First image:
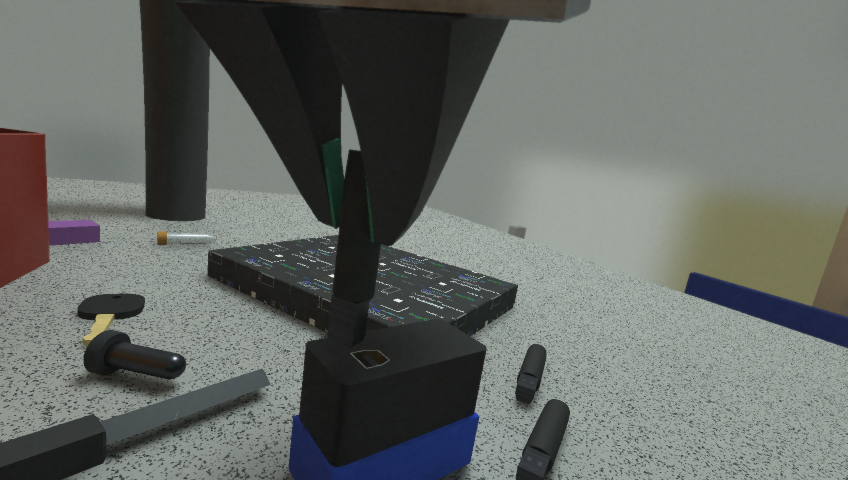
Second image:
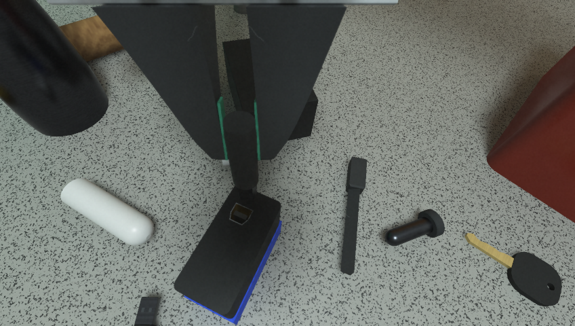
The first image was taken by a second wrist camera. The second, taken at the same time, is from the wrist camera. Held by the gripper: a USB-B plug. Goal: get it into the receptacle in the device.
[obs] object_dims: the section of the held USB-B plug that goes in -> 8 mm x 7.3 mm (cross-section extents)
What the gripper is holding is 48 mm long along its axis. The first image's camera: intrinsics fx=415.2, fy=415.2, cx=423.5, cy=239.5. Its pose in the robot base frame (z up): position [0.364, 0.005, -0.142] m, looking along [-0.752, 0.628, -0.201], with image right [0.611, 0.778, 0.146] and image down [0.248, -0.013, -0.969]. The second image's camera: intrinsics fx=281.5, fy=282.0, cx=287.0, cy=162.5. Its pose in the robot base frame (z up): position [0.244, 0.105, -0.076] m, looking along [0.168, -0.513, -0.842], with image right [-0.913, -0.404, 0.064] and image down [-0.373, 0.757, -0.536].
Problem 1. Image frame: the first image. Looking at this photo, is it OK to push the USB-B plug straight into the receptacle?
No. Twist the USB-B plug 24 degrees clockwise, as seen from its tail end. Move the USB-B plug 7 mm right and 5 mm farther from the camera. Then push it straight in.
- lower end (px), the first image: (348, 338)
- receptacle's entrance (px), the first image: (371, 357)
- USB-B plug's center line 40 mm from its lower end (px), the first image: (366, 186)
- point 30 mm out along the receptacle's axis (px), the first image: (384, 254)
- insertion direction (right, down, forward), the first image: [-0.15, 0.97, 0.20]
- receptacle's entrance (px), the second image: (240, 214)
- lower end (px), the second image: (247, 192)
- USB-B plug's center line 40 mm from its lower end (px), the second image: (240, 138)
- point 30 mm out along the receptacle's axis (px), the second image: (234, 183)
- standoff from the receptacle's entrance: 7 mm
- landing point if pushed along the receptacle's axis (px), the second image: (248, 199)
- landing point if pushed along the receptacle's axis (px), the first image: (345, 363)
